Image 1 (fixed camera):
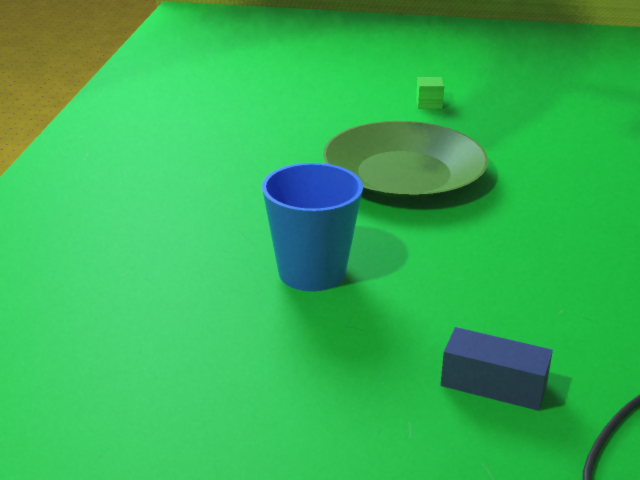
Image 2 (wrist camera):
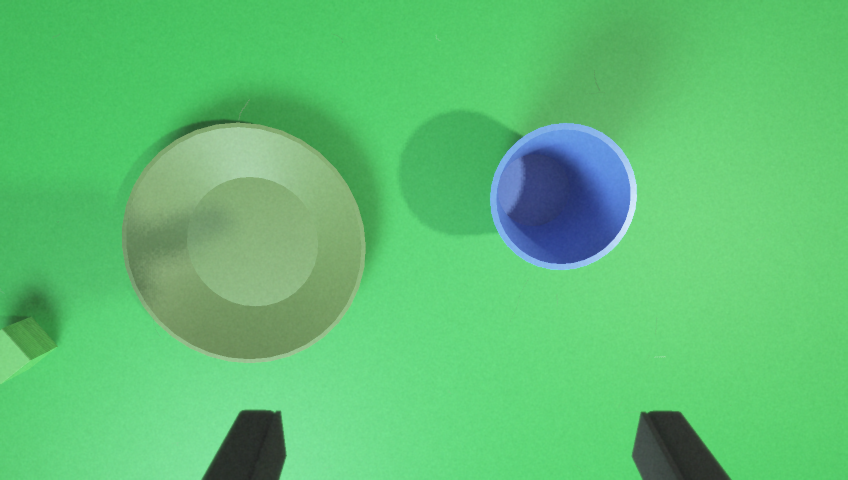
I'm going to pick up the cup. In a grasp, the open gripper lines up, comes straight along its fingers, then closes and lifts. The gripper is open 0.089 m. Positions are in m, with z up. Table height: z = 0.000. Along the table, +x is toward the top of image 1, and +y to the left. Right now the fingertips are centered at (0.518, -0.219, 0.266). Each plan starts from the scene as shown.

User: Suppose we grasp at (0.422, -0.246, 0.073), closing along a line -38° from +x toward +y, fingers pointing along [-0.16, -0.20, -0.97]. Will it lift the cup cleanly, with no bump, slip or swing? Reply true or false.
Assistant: false

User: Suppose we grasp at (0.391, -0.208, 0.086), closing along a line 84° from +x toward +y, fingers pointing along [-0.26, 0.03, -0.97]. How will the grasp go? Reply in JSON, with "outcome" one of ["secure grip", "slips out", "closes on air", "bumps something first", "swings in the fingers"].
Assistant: {"outcome": "slips out"}

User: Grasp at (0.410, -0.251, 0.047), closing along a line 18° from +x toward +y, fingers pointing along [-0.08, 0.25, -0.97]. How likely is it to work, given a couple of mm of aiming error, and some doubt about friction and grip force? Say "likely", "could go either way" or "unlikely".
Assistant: unlikely
